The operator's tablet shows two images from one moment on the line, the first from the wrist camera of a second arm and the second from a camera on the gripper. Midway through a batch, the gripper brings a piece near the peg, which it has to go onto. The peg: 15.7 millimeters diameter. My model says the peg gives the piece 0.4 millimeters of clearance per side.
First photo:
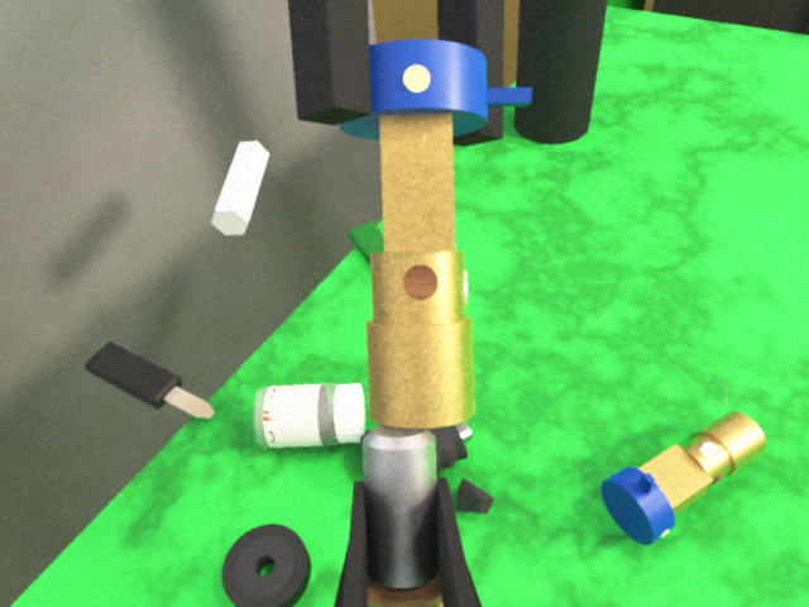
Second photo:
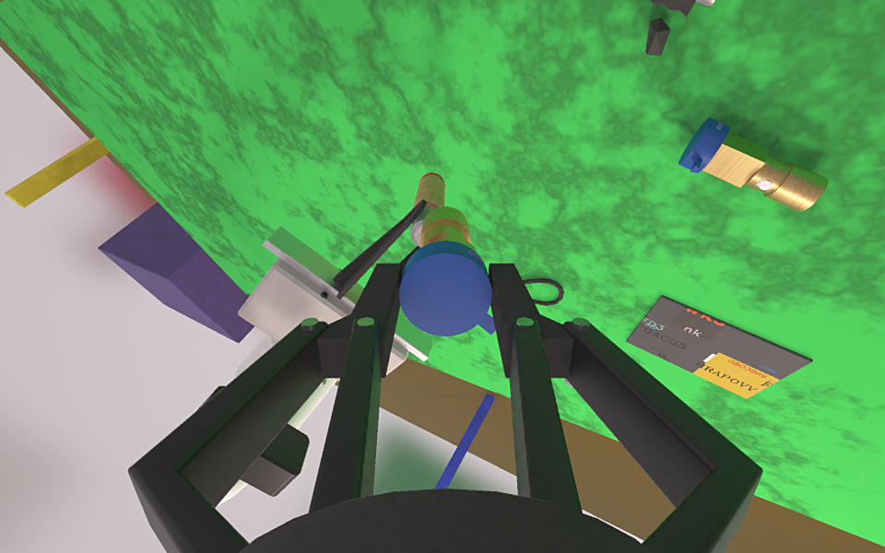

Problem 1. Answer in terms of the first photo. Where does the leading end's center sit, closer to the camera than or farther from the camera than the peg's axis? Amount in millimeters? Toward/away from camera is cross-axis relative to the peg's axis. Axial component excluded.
Farther, 10 mm
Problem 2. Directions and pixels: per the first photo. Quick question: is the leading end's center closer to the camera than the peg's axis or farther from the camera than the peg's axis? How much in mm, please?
Farther, 10 mm
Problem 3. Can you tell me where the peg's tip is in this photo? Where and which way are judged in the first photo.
(398, 429)
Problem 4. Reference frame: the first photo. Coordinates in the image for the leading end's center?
(421, 415)
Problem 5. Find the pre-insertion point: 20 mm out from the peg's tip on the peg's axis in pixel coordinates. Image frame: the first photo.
(395, 337)
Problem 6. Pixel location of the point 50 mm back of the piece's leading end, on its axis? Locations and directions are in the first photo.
(415, 197)
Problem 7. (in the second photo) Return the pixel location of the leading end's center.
(445, 229)
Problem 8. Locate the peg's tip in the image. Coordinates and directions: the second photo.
(425, 235)
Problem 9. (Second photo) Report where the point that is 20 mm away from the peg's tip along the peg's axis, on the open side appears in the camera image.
(423, 248)
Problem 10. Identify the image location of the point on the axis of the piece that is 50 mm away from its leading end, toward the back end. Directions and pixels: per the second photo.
(445, 265)
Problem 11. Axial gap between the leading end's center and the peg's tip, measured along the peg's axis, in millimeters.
0 mm
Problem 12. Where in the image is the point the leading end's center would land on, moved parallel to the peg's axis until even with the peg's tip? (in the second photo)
(445, 228)
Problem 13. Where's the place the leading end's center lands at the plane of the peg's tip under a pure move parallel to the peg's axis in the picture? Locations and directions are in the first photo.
(421, 417)
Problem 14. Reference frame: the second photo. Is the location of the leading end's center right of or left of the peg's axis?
Right
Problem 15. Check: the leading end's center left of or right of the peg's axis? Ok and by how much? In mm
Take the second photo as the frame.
Right, 10 mm
